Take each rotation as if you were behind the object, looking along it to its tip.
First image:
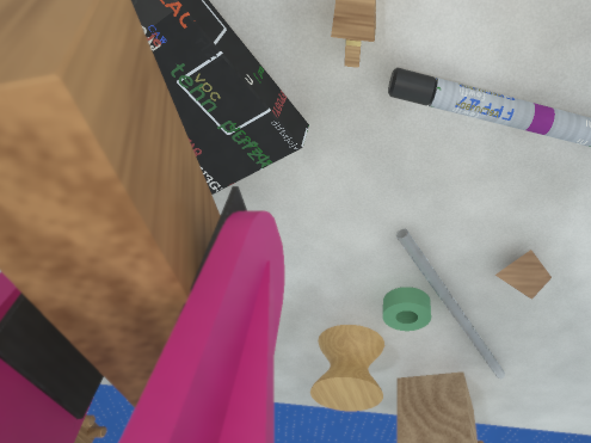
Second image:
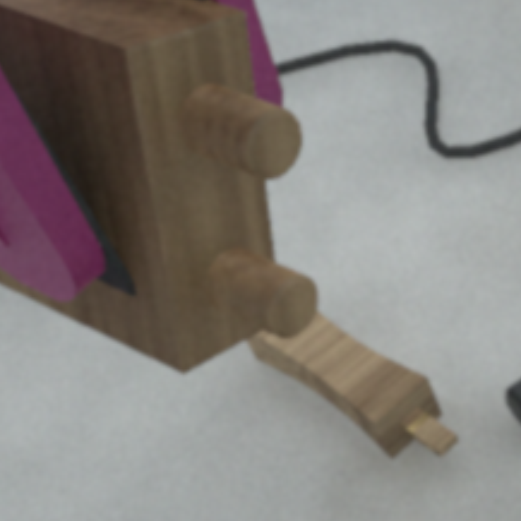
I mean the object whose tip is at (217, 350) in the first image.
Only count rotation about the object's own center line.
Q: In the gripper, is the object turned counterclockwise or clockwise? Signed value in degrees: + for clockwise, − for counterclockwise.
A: -19.2

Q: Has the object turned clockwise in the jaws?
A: No
